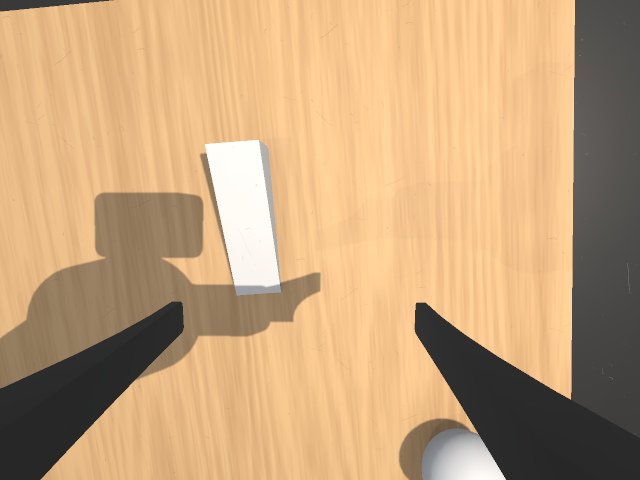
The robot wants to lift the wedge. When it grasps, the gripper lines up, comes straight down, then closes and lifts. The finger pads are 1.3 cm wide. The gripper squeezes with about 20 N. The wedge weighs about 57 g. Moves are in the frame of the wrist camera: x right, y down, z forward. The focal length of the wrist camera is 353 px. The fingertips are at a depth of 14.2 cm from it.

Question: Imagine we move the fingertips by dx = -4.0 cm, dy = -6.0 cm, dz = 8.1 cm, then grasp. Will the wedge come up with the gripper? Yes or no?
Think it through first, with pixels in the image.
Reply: Open fingertips: [169, 192] and [316, 192]
Their height above the table: 2.5 cm
Way in: clear.
The fingers overlap it by 0.3 cm from their tips.
Width at the pads: 3.2 cm
Once gripped, the pads press on it about 5° from head-on.
Weight: about 57 g
Center of mass: [246, 203], 0.9 cm horizontally from the middle of where it's gripped
The pads can hold that.
Answer: Yes
